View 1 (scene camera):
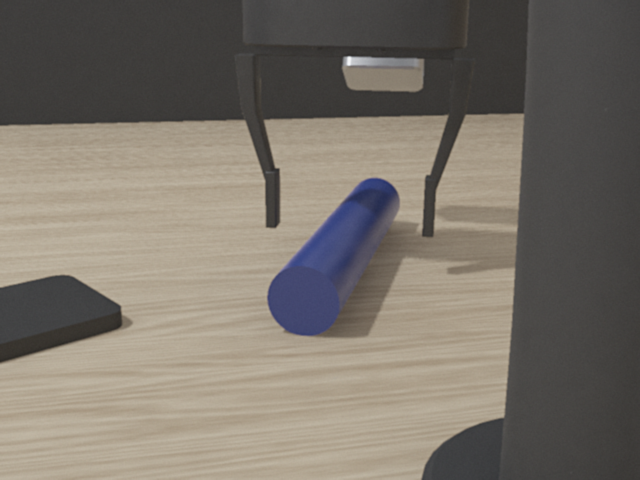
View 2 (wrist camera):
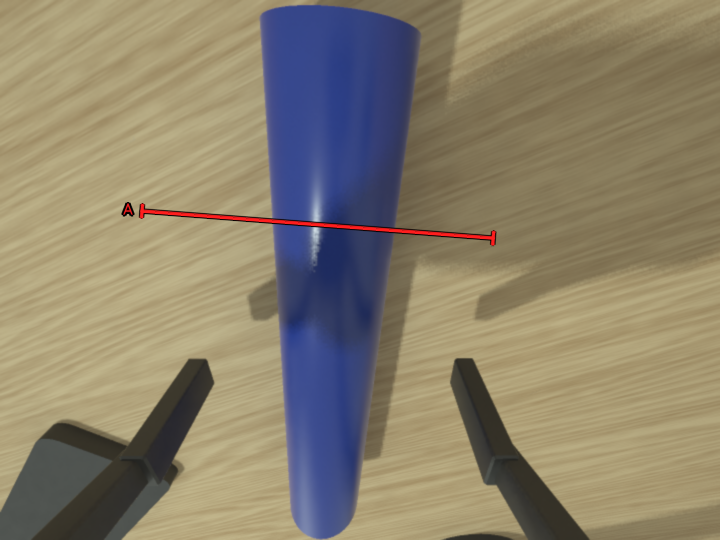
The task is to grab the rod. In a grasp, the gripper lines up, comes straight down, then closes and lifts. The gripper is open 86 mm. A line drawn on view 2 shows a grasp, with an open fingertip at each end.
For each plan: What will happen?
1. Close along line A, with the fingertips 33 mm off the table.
It slips out of the fingers as they lift.
